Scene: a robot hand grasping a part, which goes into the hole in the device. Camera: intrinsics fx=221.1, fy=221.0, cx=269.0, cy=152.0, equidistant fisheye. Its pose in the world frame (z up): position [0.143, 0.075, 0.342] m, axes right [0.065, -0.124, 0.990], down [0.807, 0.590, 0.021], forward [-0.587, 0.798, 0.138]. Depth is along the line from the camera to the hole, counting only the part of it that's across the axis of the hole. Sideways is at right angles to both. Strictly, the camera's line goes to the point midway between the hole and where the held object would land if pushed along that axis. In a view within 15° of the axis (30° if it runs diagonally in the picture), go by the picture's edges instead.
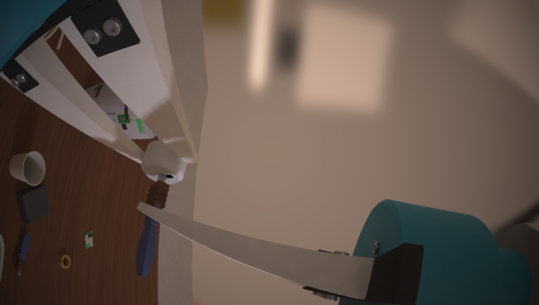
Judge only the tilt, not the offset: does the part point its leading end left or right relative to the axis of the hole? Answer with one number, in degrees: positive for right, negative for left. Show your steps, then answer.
Leading end at x=162, y=175
50 mm back along its center line: x=144, y=256
If it were straight, that would be at x=144, y=256
The difference has a component of 0.0 px left
At about 1.85 px/mm, that's 0.0 / 1.85 = 0.0 mm
Its back end leans asin(0.0 / 50) = 0° that way
=> 0
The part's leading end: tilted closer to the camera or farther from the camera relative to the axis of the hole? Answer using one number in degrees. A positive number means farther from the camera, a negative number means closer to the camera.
0
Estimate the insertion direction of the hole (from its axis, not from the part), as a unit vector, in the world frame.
[-1.00, -0.02, 0.07]
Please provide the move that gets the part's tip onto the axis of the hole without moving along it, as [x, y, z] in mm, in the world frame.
[0.2, 1.4, 3.8]
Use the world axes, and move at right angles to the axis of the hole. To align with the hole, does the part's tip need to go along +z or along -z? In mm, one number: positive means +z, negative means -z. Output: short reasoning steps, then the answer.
Move right ≈ 4.1 mm, along [0.06, 0.39, 0.92]
Move farther from the camera ≈ -0.2 mm, along [-0.04, 0.92, -0.39]
z: 4.1 × 0.92 + -0.2 × -0.39 = 3.8 mm
=> 3.8
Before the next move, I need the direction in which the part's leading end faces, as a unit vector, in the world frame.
[-1.00, -0.02, 0.07]
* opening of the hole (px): x=168, y=176
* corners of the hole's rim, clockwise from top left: x=163, y=174, x=171, y=174, x=174, y=178, x=166, y=178
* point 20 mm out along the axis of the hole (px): x=161, y=206
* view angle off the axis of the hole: 65 degrees
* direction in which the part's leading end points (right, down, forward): [0.01, -0.81, 0.58]
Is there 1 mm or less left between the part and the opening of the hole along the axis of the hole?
yes
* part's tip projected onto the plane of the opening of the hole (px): x=162, y=174
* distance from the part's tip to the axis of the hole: 4.1 mm
